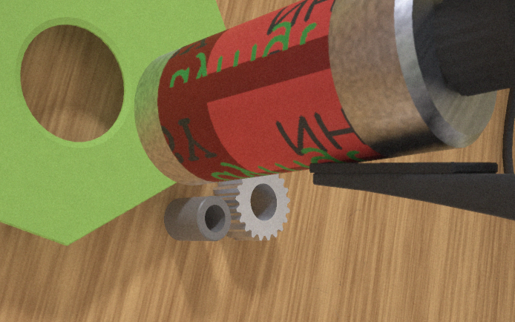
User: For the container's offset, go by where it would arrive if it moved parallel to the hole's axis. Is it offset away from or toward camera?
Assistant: Away

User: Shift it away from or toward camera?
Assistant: Toward

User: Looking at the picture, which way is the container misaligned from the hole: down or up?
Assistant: Down

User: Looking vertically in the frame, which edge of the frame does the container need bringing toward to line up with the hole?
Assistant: The top edge

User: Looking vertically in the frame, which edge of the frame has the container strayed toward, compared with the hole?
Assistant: The bottom edge

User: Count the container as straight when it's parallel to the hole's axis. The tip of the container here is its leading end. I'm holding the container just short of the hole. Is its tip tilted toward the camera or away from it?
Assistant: Toward the camera.

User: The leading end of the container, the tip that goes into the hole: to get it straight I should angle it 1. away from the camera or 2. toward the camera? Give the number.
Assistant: 1
